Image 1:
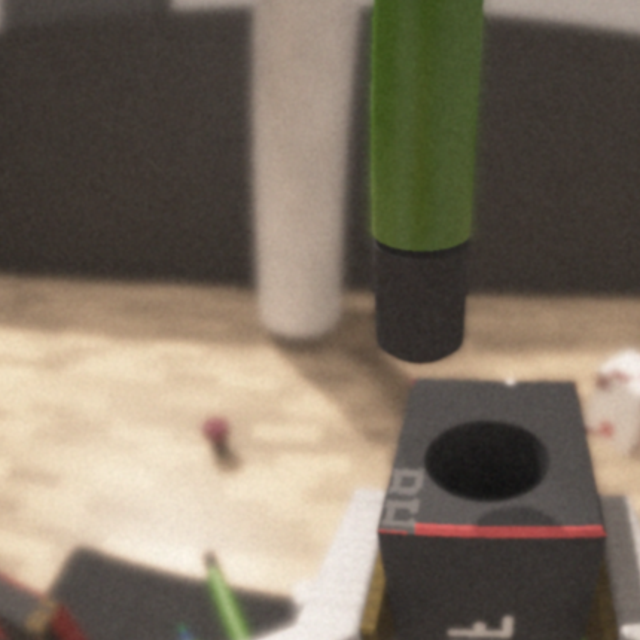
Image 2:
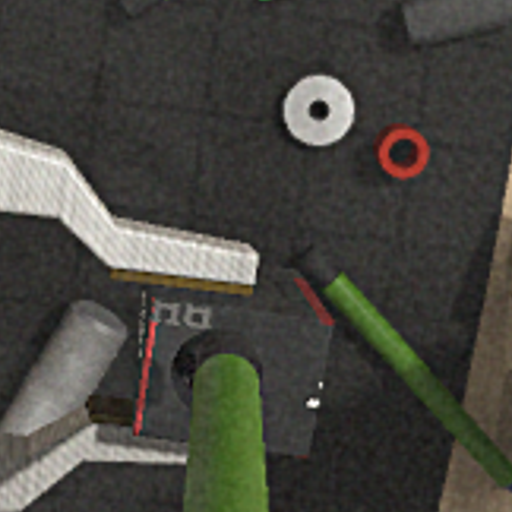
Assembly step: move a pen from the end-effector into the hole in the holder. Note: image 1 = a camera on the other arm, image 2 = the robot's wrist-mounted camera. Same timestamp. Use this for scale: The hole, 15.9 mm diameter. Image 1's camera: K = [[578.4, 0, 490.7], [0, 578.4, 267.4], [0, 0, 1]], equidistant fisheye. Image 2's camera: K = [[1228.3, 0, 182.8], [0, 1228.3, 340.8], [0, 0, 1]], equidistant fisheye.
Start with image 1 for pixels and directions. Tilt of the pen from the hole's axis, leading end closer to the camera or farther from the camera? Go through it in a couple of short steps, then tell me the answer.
If it were straight, the pen would be seen about 60° from end-on
It's seen about 56° from end-on
Its rear end leans 60 - 56 = 4° closer to the camera, so its leading end points farther from the camera
=> farther

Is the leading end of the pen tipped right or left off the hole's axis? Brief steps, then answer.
Leading end at (420, 344)
30 mm back along its center line: (426, 64)
If it were straight, that would be at (411, 62)
The difference has a component of 15.5 px right
At about 10.82 px/mm, that's 15.5 / 10.82 = 1.4 mm
Its rear end leans asin(1.4 / 30) = 3° that way, so its leading end points left
=> left

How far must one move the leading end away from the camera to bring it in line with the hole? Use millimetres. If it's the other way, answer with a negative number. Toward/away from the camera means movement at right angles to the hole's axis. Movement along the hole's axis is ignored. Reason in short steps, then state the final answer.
Image 1: leading end at (420, 344), hole at (487, 458)
Image 2: leading end at (226, 357), hole at (216, 373)
Let g be the gap along the axis, d the offset away from image 1's camera, and s the offset to the right in image 1
s ≈ -7.6 mm
In image 1 it looks 12.4 mm out along the axis: 0.75 g + 0.66 d + 0.04 s = 12.4
In image 2 it looks 2.2 mm across the axis (right is positive): 0.95 d - 0.32 s = 2.2
Solving: g = 17.2 mm, d = -0.2 mm
=> +0.2
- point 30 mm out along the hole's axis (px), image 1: (490, 231)
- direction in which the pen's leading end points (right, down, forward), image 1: [-0.07, 0.89, 0.45]
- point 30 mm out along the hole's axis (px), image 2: (230, 427)
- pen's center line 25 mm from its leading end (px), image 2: (226, 411)
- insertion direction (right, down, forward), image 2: [-0.05, -0.25, 0.97]
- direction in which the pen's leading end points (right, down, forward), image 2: [0.04, -0.29, 0.96]
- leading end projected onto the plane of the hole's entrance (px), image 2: (218, 331)
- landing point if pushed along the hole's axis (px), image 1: (426, 460)
